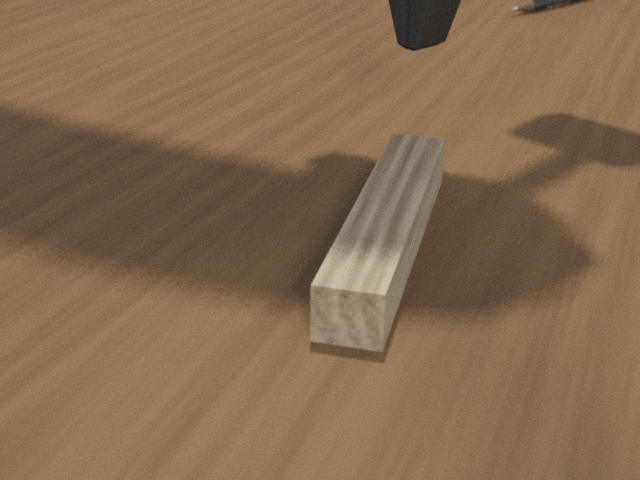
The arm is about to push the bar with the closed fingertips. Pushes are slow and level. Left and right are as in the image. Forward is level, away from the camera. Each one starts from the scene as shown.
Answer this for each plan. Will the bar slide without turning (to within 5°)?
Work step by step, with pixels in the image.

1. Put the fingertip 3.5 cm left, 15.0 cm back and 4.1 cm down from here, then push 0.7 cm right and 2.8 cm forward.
Center of mass: [388, 224]
Path: [330, 363] to [355, 306]
The line of the push goes through the center of mass.
That leaves almost no lever to turn it.
Answer: Yes.

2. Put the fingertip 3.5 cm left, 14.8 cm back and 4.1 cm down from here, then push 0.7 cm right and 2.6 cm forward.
Center of mass: [388, 224]
Path: [332, 358] to [355, 305]
The line of the push goes through the center of mass.
That leaves almost no lever to turn it.
Answer: Yes.

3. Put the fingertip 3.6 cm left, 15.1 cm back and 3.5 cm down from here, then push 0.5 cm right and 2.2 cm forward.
Center of mass: [388, 224]
Path: [328, 344] to [346, 298]
Looking along the push, its line passes 0.3 cm left of the center of mass.
That leaves almost no lever to turn it.
Answer: Yes.

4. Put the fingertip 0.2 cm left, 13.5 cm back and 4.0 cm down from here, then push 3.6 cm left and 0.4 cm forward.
Center of mass: [388, 224]
Path: [455, 327] to [318, 318]
Looking along the push, its line passes 6.0 cm left of the center of mass.
Pushing on the left turns it clockwise.
Answer: No.

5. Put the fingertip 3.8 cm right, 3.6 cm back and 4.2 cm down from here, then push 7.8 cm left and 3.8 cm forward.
Center of mass: [388, 224]
Path: [529, 187] to [316, 148]
Looking along the push, its line passes 5.8 cm right of the center of mass.
Pushing on the right turns it counterclockwise.
Answer: No.
